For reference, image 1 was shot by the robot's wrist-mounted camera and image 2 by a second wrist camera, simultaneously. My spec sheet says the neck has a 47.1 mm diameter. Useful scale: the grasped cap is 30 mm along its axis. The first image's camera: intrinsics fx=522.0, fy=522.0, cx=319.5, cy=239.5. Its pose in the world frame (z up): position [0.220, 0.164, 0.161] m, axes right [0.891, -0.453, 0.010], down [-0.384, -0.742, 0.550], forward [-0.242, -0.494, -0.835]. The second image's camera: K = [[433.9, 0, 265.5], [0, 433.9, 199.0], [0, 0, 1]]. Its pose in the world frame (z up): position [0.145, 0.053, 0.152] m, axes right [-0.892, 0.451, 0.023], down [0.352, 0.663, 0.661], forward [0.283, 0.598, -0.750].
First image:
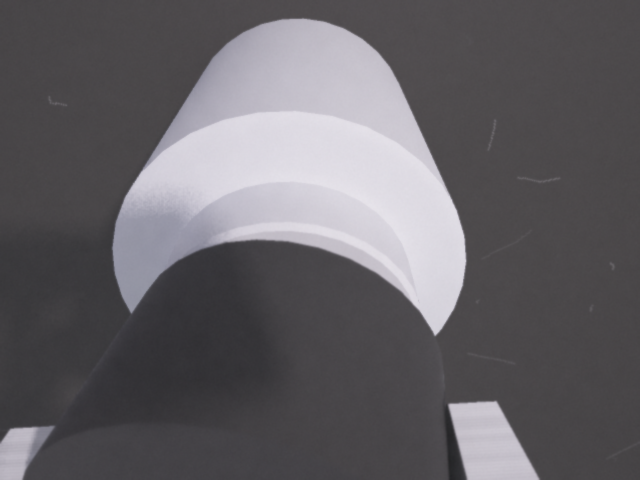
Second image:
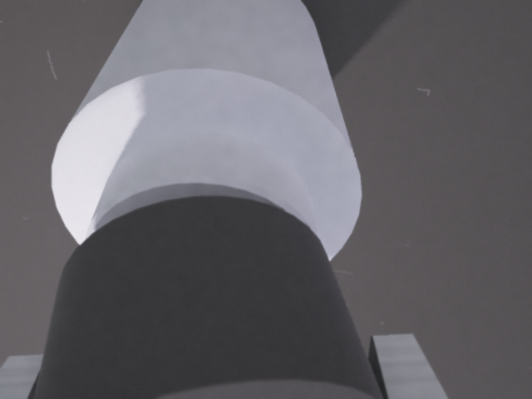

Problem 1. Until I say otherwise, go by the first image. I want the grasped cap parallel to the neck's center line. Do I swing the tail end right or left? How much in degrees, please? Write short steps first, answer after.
Leading end at (285, 367)
10 mm back along its center line: (271, 418)
If it were straight, that would be at (282, 418)
The difference has a component of 11.0 px left
At about 6.81 px/mm, that's 11.0 / 6.81 = 1.6 mm
Its tail end leans asin(1.6 / 10) = 9° that way, so its leading end points right
Answer: 9° right

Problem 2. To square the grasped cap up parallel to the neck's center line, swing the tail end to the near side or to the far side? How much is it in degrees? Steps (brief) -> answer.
If it were straight, the grasped cap would be seen about 47° from end-on
It's seen about 49° from end-on
Its tail end leans 49 - 47 = 2° to the far side, so its leading end points to the near side
Answer: 2° to the near side

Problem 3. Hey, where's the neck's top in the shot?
(287, 341)

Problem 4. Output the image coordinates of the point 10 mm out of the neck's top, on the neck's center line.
(284, 386)

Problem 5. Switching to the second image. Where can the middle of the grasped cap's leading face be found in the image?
(201, 295)

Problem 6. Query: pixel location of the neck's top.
(204, 269)

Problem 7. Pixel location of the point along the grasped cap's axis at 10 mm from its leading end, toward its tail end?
(206, 341)

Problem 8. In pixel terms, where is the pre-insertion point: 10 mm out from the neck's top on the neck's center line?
(199, 311)

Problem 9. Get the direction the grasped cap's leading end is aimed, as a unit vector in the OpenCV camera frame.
[-0.19, -0.65, 0.74]

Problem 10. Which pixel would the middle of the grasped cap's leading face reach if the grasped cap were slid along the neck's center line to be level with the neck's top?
(204, 269)

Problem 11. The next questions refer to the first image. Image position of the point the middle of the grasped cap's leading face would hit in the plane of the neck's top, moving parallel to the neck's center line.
(287, 340)

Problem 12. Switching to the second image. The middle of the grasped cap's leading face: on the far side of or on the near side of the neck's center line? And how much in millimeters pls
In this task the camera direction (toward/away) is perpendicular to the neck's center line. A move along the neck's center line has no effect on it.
0.1 mm to the far side

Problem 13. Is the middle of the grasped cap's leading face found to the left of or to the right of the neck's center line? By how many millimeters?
0.0 mm
